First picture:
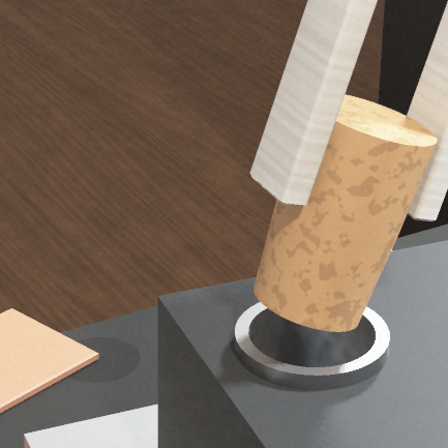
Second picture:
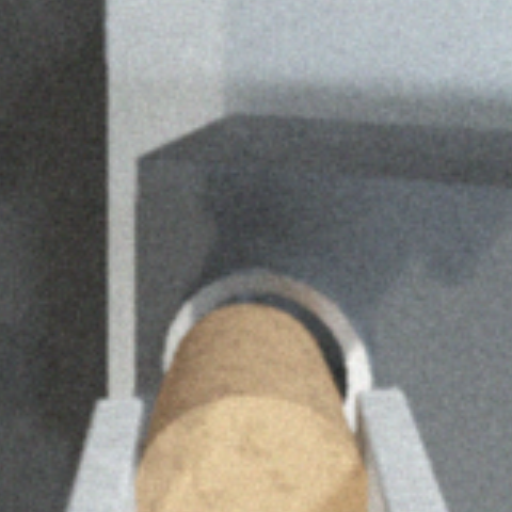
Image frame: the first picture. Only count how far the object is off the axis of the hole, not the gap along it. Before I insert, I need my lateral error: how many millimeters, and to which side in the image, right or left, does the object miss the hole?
1.7 mm, left
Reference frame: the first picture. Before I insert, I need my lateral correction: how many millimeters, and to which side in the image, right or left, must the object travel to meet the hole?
1.7 mm, right
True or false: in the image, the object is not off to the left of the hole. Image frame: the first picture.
False
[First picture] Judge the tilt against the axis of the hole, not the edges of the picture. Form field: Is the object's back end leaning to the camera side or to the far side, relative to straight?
The back end leans 9.0° to the far side.
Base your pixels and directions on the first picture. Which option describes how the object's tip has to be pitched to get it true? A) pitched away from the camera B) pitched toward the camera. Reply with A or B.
A
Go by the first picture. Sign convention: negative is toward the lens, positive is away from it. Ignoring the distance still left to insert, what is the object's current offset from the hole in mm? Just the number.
1.0
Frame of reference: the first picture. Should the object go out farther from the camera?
No
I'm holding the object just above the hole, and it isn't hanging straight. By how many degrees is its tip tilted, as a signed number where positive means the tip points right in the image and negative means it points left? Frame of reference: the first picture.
-15.8°
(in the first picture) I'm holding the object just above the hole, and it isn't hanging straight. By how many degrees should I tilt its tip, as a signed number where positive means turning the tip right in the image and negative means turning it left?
15.8°
